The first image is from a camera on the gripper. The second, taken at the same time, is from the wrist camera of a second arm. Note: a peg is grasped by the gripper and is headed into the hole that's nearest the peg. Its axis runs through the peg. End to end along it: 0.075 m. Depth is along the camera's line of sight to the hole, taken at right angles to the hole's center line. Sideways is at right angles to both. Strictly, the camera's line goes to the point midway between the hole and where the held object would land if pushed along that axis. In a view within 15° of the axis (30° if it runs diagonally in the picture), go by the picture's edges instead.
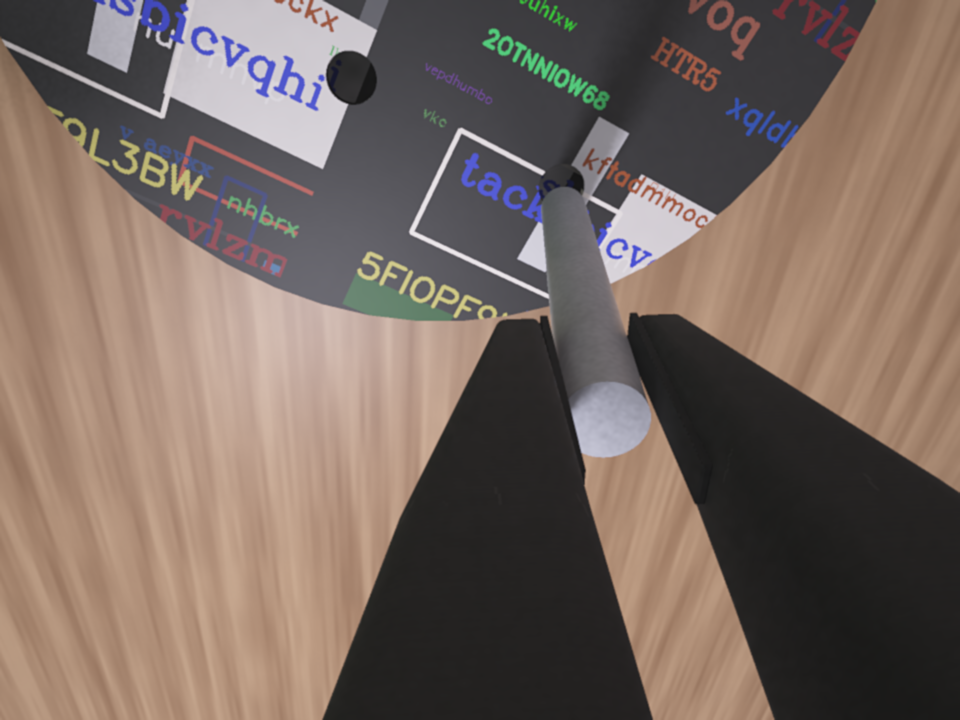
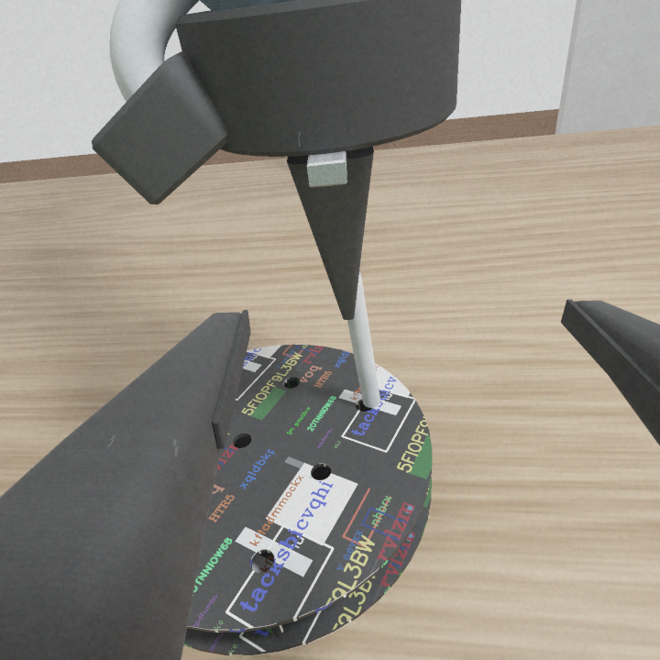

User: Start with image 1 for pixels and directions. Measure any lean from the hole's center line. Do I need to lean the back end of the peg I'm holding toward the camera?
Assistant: No.

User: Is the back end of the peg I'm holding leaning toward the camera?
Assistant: Yes.

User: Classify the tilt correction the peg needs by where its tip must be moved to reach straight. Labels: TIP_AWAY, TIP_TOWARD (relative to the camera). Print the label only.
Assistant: TIP_TOWARD

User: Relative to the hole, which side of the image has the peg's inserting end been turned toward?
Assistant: Right

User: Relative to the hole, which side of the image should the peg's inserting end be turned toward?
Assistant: Left

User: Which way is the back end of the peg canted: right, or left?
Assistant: It's canted left.

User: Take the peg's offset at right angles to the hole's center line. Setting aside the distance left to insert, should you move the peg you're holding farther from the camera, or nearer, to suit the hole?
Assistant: Nearer

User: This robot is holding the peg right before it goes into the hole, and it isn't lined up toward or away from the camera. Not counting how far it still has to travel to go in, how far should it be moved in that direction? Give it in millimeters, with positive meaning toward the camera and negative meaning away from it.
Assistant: +3.4 mm

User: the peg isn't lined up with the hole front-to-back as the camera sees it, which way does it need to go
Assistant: forward, toward the camera
